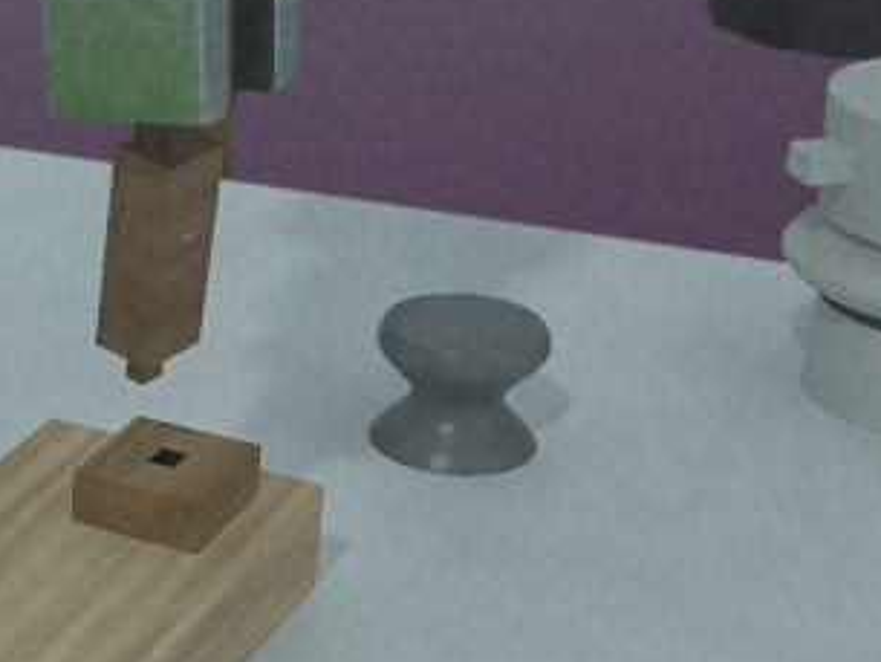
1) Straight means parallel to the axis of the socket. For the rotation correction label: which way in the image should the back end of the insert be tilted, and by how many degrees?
Left, 3°
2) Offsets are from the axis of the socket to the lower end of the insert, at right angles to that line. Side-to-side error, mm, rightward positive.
-3 mm
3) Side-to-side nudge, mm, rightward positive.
3 mm
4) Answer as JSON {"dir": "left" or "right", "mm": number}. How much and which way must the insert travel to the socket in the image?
{"dir": "right", "mm": 3}
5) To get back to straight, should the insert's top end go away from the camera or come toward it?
Away
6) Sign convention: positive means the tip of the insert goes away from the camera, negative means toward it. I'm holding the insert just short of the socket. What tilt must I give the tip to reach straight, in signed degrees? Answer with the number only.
-6
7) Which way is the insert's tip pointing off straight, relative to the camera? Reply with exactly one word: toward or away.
away
